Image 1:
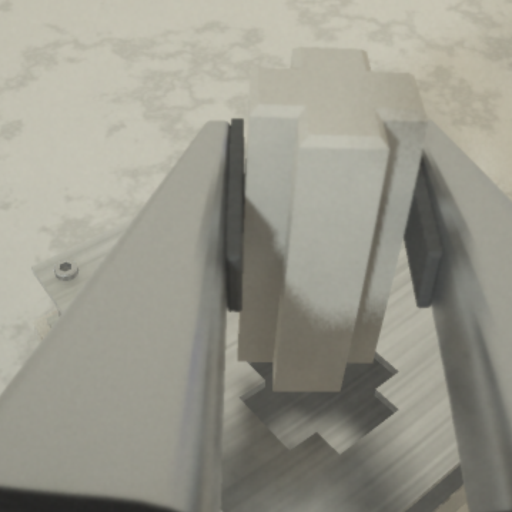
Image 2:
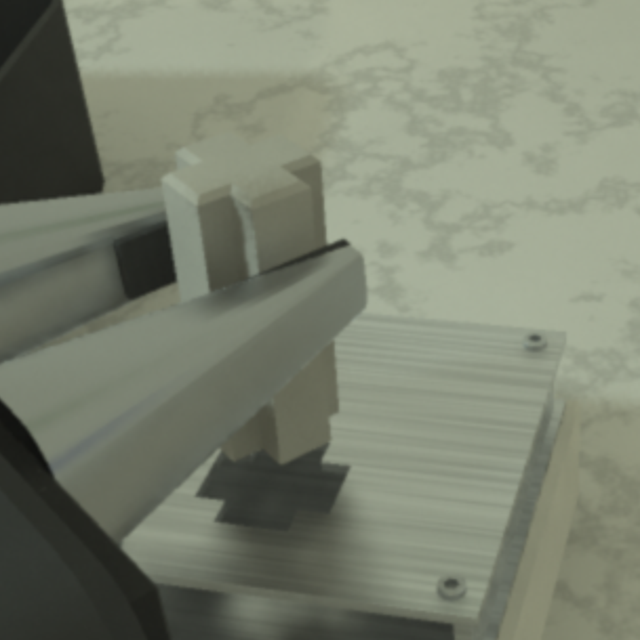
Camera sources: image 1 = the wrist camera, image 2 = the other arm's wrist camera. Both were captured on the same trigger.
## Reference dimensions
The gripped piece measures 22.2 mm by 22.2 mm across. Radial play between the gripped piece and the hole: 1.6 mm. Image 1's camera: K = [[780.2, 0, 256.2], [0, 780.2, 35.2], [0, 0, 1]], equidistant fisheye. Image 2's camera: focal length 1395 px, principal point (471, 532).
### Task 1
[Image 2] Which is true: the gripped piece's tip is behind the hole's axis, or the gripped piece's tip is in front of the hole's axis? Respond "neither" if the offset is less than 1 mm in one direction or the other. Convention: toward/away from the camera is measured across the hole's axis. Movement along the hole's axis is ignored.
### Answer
behind
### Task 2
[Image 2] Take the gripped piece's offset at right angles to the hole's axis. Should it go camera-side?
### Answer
Yes.
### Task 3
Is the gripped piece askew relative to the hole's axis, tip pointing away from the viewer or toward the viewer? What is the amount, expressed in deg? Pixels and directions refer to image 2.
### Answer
2 degrees away
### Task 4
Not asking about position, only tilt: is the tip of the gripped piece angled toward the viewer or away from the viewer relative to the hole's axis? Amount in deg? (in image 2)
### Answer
2 degrees away
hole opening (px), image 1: (320, 385)
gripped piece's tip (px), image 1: (303, 341)
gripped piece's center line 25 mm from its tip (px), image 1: (318, 238)
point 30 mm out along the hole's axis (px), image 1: (332, 274)
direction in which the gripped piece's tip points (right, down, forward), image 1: [-0.05, 0.87, 0.50]
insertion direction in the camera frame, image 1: [0.00, 0.86, 0.51]
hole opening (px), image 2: (273, 481)
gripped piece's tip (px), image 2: (271, 426)
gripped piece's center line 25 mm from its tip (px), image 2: (258, 309)
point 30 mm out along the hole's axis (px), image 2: (250, 343)
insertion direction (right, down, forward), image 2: [0.04, 0.74, 0.67]
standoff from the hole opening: 9.1 mm
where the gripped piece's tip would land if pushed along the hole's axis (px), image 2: (278, 465)
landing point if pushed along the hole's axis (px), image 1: (301, 371)
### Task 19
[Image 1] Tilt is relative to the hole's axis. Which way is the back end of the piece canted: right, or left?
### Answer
It's canted right.
